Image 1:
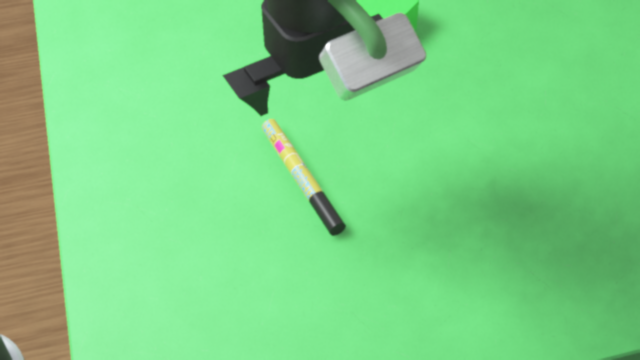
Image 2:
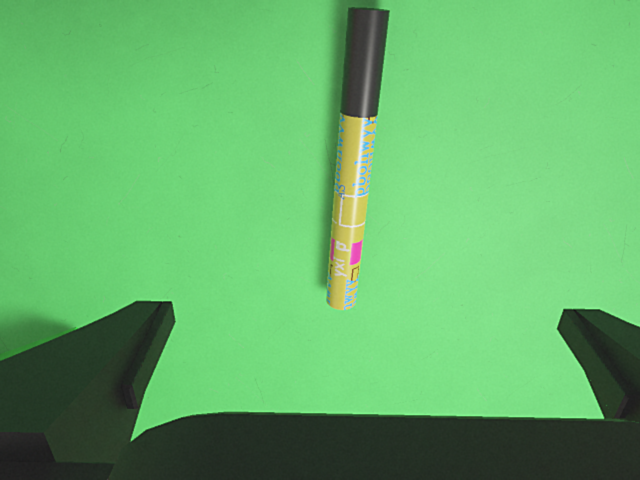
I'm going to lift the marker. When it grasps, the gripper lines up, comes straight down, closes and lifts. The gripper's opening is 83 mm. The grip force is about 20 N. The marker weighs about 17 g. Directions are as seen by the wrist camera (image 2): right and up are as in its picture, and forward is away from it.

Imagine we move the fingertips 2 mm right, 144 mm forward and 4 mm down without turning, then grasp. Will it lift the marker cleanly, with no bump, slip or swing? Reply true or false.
true

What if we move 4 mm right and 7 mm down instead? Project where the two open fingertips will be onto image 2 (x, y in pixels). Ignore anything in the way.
(193, 343) and (577, 350)

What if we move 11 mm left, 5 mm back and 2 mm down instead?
(112, 325) and (515, 333)

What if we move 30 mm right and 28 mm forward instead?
(316, 295) and (617, 300)

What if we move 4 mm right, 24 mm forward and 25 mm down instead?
(215, 389) and (526, 395)

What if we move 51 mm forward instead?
(223, 287) and (478, 291)

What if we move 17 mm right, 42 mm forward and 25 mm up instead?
(274, 209) and (545, 214)

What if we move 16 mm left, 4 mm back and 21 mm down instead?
(90, 416) and (489, 424)

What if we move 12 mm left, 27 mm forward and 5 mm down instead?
(161, 315) and (463, 320)
